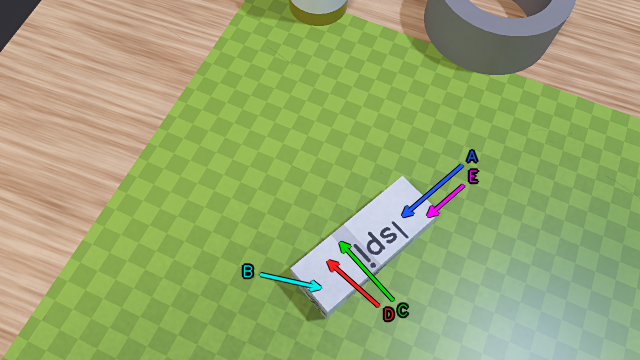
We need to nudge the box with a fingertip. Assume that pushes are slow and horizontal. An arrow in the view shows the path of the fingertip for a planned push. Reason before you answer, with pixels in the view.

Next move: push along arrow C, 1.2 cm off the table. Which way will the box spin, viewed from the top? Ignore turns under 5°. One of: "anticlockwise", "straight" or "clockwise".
Center of mass: [365, 245]
Path: [392, 299] to [341, 243]
Looking along the push, its line passes 1.1 cm left of the center of mass.
Pushing on the left turns it clockwise.
Answer: clockwise
